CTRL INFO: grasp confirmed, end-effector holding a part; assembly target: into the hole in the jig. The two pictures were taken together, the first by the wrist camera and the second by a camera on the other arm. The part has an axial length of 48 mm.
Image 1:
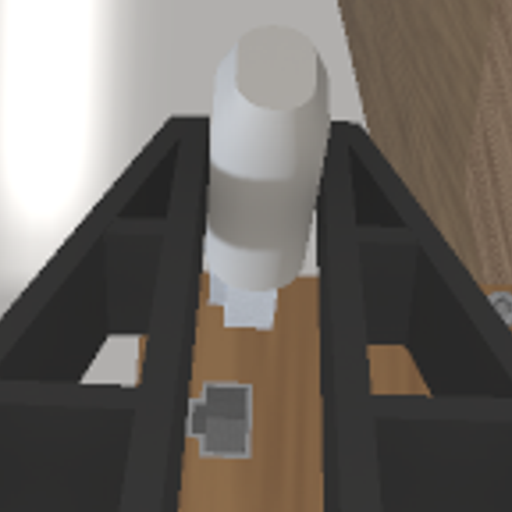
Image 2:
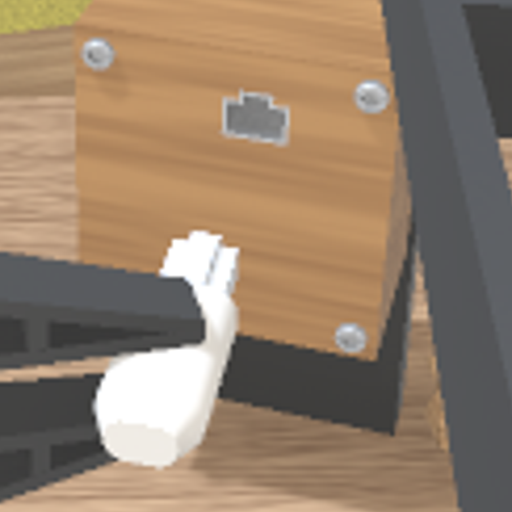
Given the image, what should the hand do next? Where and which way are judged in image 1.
Tilt the part's back end 3.1° closer to the camera, pivoting on its tip. Move the part 2.5 mm left and 2.0 mm closer to the camera. Then push it straight in.
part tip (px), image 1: (248, 291)
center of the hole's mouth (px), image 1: (226, 419)
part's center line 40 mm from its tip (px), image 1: (270, 113)
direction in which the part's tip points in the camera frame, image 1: [-0.04, 0.50, 0.86]
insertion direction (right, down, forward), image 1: [-0.01, 0.46, 0.89]
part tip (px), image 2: (206, 257)
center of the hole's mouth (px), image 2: (255, 121)
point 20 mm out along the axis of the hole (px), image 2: (230, 172)
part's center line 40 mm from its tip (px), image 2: (152, 408)
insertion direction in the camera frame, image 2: [0.31, -0.46, 0.83]
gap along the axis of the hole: 44.5 mm
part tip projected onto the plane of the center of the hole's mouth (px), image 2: (264, 133)
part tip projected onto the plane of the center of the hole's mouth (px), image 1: (241, 409)
